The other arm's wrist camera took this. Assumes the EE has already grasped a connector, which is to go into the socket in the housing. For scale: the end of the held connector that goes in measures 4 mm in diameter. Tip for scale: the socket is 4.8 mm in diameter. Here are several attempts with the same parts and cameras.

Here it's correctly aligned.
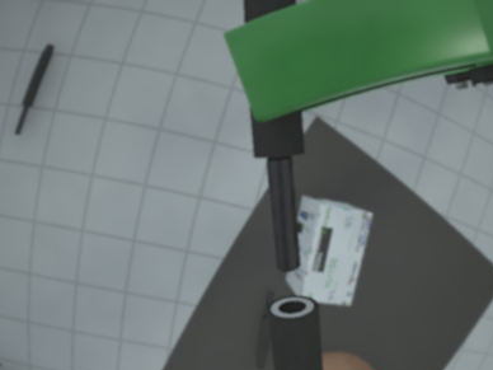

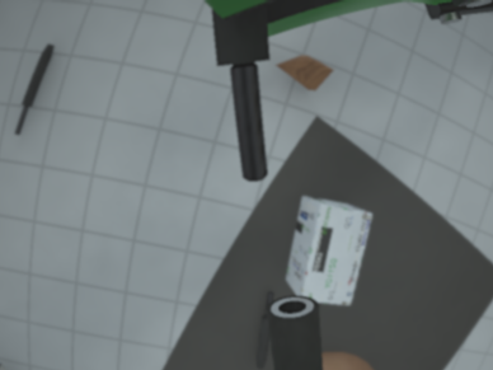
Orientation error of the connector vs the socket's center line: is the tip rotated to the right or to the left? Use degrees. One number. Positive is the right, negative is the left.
1
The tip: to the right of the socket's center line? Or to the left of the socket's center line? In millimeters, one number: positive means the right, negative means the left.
-3.8
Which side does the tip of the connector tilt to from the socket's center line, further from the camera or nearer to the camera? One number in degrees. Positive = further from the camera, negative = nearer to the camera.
11
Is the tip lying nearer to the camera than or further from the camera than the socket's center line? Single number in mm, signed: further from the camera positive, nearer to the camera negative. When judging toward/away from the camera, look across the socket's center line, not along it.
2.7
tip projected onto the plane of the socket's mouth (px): (269, 302)

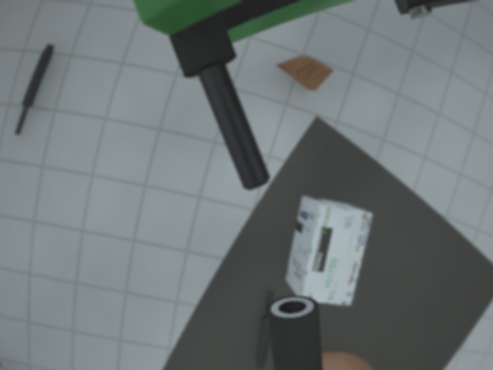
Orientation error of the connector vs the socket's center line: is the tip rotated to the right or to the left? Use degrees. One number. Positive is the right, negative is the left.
16
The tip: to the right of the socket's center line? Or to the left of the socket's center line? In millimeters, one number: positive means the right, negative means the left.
-3.2
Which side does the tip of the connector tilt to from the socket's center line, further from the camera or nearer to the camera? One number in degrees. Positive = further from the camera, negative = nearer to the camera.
-3
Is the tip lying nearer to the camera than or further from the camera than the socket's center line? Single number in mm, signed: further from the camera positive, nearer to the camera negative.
-5.0
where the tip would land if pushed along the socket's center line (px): (273, 324)

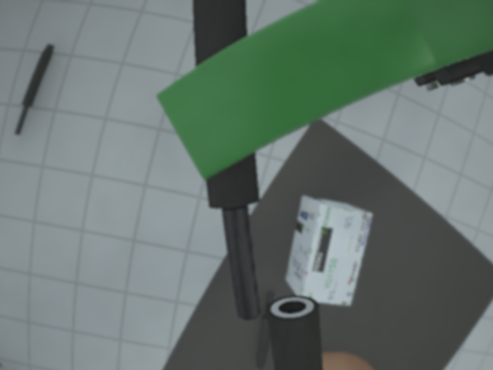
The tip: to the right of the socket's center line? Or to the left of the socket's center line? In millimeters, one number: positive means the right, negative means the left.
-7.1
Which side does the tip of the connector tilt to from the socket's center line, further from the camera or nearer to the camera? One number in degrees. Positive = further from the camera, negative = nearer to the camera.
-2
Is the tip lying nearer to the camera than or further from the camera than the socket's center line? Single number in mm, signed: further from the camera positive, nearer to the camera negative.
-2.9
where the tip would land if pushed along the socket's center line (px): (250, 320)

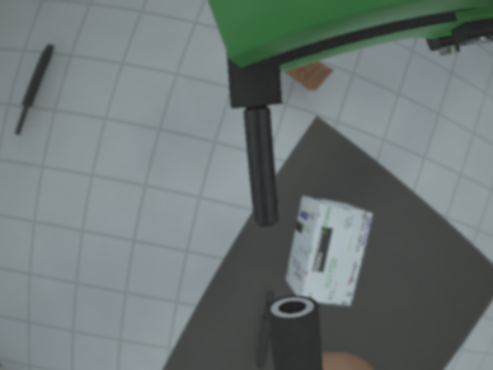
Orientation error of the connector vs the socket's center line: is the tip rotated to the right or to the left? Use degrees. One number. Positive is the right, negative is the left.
0
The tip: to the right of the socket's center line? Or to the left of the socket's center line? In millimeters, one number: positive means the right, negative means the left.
-2.7
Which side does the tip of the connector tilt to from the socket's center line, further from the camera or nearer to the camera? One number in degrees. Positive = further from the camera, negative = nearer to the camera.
1
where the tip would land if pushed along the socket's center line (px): (276, 308)

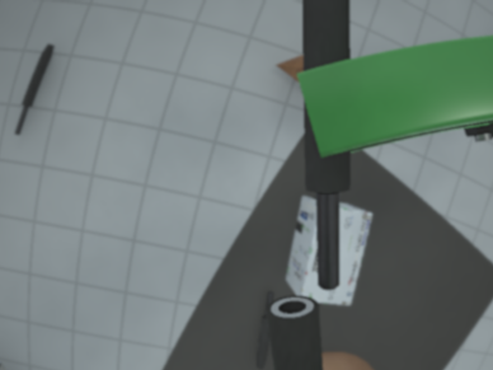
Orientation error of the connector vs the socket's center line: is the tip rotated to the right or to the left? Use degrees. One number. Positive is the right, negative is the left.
-2
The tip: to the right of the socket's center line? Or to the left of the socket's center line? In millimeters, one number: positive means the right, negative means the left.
6.5
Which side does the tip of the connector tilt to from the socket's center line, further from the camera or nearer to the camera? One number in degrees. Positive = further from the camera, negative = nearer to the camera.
0
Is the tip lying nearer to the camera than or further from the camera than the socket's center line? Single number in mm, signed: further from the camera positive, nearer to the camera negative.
6.5
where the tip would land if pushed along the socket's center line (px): (328, 288)

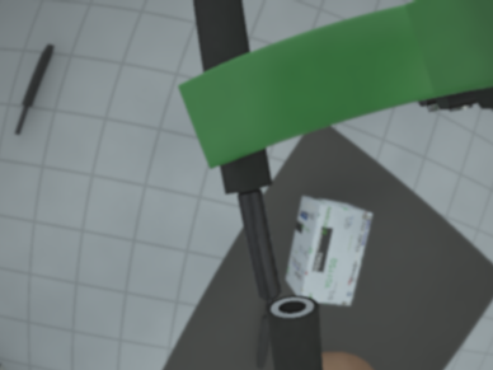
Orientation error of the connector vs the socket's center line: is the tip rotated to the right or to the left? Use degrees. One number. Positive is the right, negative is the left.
5
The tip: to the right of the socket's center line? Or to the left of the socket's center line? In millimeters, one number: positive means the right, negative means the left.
-3.4
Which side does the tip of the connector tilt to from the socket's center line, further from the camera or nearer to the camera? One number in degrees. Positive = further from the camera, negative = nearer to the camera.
-4
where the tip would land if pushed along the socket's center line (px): (272, 308)

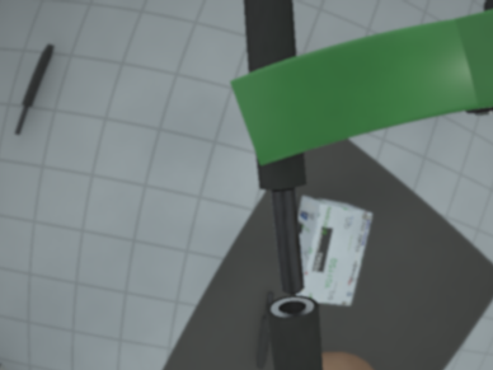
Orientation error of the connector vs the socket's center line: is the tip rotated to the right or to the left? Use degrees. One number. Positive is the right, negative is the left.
1
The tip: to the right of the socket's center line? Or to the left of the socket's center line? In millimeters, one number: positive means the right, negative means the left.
0.4
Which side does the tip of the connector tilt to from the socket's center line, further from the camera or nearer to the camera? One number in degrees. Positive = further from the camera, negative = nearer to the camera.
-2
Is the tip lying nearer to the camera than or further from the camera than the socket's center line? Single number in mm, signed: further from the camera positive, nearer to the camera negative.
2.4
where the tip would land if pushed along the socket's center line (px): (294, 300)
